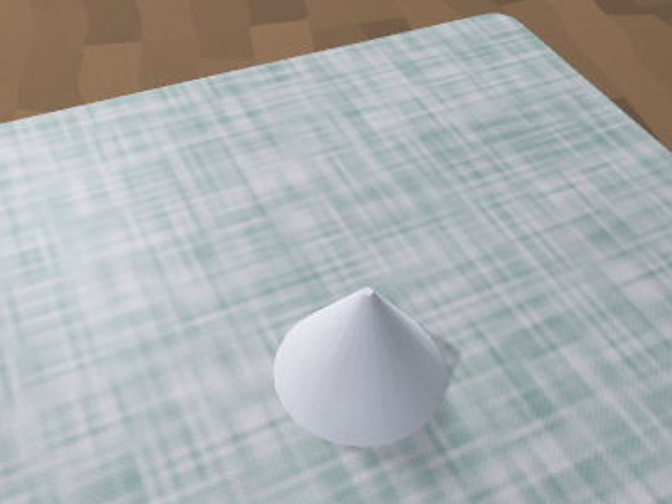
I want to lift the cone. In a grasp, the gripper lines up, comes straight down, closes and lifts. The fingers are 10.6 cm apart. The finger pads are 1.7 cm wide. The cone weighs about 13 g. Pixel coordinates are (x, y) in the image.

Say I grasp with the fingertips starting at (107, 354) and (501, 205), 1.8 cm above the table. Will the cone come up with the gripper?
No.
